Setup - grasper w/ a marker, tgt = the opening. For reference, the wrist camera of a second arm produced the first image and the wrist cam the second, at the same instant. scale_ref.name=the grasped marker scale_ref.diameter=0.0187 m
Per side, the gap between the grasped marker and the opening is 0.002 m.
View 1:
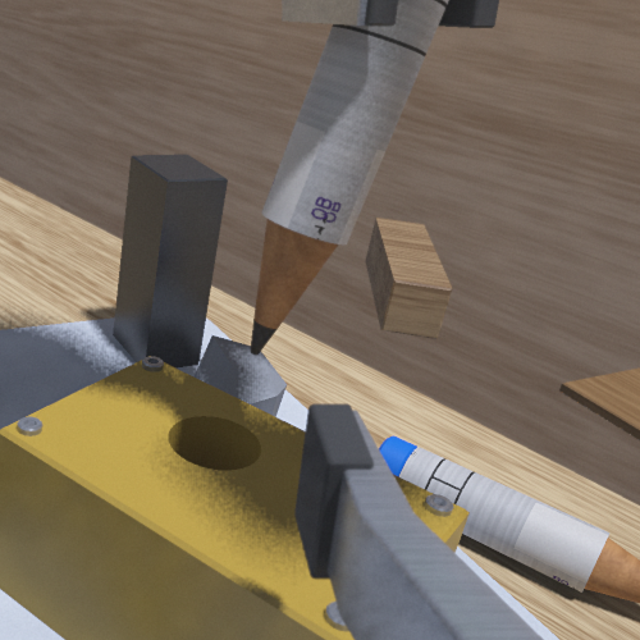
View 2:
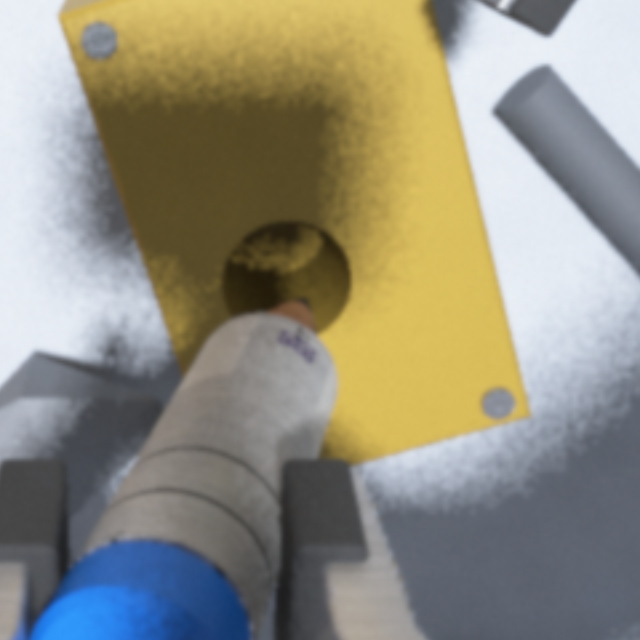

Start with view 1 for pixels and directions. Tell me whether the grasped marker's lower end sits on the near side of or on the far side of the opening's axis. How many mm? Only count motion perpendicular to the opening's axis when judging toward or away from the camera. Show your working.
View 1: leading end at [253, 353], opening at [214, 442]
View 2: leading end at [302, 302], opening at [286, 283]
Let g be the gap along the axis, d the offset away from view 1's camera, and s the offset to the right in view 1
s ≈ 5.2 mm
In view 1 it looks 20.6 mm out along the axis: 0.84 g + 0.55 d - 0.01 s = 20.6
In view 2 it looks 1.6 mm across the axis (right is positive): -0.84 d - 0.54 s = 1.6
Solving: g = 28.0 mm, d = -5.2 mm
Answer: Near side, 5.2 mm

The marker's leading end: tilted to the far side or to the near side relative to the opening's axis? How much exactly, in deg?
Near side, 10°

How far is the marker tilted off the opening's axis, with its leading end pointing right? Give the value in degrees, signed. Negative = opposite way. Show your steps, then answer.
Leading end at [253, 353]
50 mm back along its center line: [342, 131]
If it were straight, that would be at [297, 125]
The difference has a component of 47.4 px right
At about 5.17 px/mm, that's 47.4 / 5.17 = 9.2 mm
Its back end leans asin(9.2 / 50) = 11° that way, so its leading end points left
Answer: -11

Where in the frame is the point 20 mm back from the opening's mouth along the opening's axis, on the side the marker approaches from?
[227, 370]

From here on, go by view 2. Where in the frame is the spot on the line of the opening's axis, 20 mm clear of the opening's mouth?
[297, 327]

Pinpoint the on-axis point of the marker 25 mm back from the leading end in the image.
[272, 367]

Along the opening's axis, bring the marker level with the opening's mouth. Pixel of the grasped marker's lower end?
[287, 242]

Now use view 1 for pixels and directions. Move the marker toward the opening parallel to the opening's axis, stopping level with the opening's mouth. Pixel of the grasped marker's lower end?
[234, 458]
